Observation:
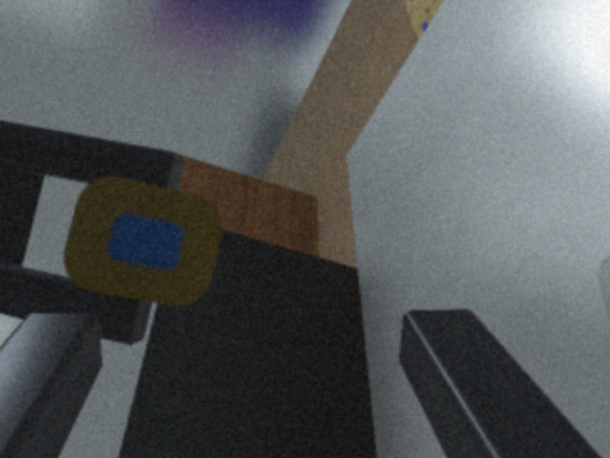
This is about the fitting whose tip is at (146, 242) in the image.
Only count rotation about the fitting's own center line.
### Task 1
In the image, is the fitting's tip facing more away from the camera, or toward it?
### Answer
Toward
